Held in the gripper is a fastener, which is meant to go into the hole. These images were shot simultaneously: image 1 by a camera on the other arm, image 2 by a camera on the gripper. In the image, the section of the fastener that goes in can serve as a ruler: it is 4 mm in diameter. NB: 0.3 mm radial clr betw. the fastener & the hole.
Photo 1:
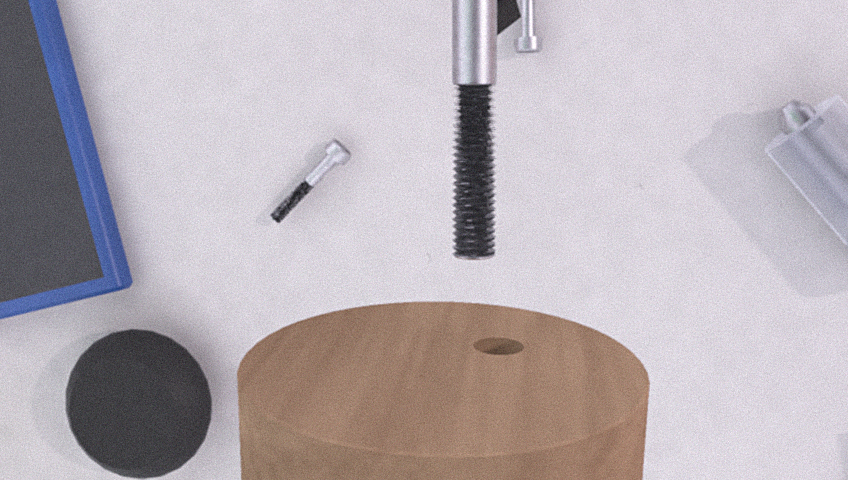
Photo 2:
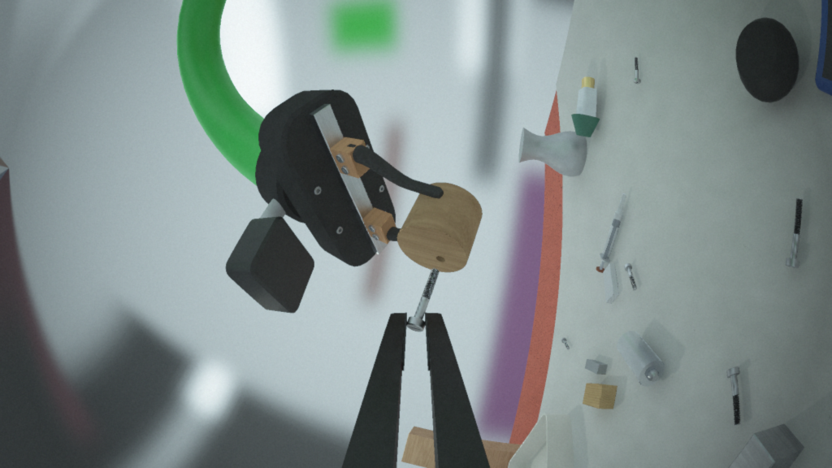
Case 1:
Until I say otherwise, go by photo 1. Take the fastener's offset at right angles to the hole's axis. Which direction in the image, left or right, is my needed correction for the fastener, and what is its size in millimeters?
Right, 2.5 mm

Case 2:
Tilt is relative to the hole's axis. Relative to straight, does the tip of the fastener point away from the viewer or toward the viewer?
toward

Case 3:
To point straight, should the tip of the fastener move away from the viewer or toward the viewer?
away
